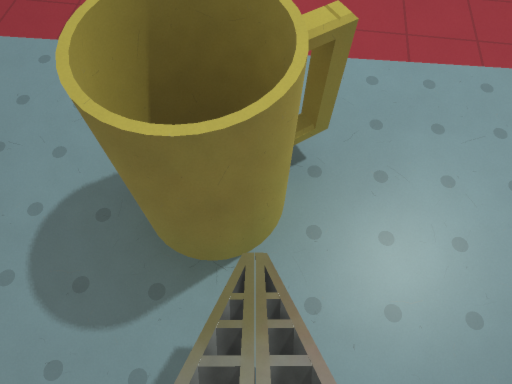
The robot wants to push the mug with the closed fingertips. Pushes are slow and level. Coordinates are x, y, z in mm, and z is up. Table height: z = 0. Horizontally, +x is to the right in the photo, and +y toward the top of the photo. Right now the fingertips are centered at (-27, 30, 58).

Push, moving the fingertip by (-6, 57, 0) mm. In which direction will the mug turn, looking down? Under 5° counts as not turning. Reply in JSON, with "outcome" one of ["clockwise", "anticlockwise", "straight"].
{"outcome": "anticlockwise"}
